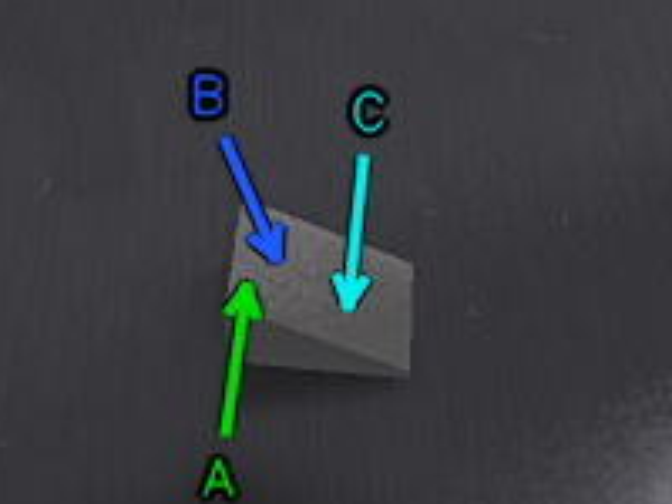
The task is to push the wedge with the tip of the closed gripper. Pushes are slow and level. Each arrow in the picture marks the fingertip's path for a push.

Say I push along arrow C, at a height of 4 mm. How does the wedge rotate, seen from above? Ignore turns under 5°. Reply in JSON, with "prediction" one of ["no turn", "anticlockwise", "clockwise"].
{"prediction": "clockwise"}
